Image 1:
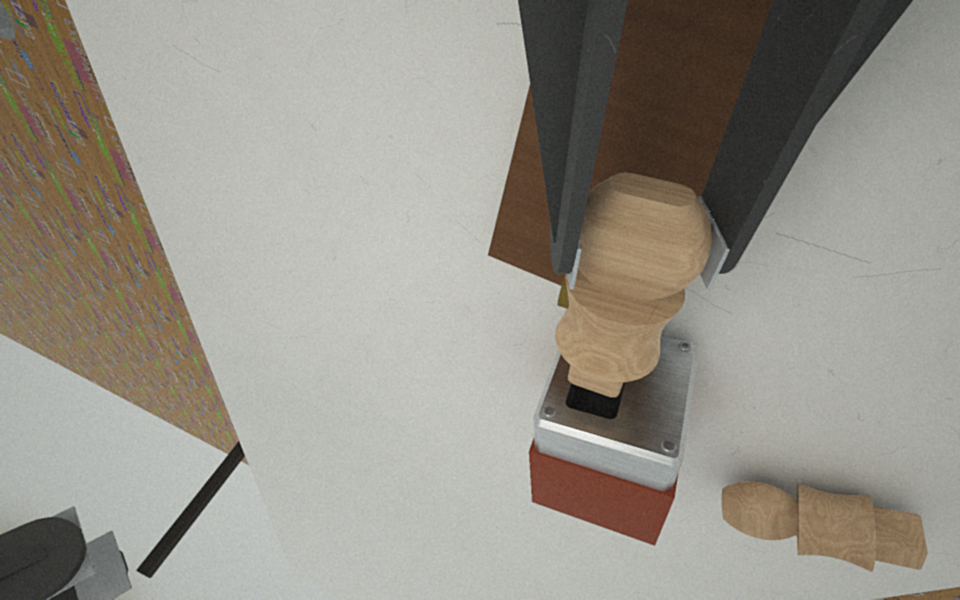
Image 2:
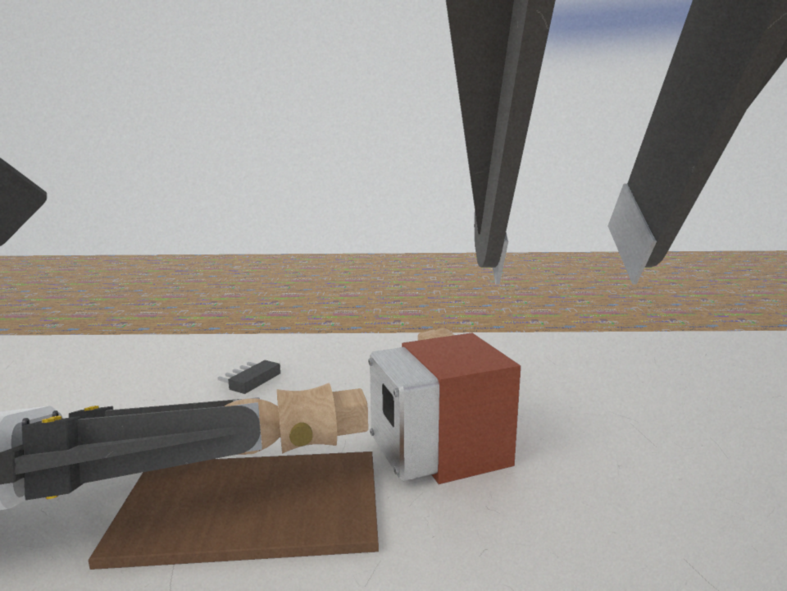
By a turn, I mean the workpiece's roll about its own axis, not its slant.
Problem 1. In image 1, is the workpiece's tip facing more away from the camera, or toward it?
Away

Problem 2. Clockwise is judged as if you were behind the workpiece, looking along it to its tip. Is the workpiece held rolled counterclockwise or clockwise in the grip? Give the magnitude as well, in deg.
Clockwise, 24°

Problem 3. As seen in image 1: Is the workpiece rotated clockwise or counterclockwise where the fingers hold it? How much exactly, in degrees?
Clockwise, 24°
